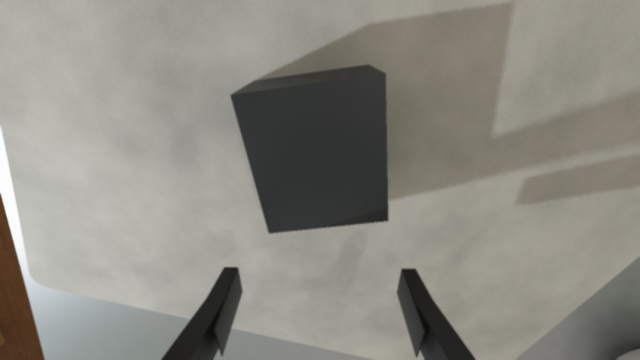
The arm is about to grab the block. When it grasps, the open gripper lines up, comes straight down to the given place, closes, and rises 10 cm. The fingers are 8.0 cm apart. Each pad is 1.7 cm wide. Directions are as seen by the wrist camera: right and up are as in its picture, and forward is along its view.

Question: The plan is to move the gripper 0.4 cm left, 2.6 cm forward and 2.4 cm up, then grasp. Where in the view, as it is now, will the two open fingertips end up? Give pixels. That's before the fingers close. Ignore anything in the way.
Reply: (246, 224) and (380, 224)

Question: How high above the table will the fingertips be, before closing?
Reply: 1.8 cm

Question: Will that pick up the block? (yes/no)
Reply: no
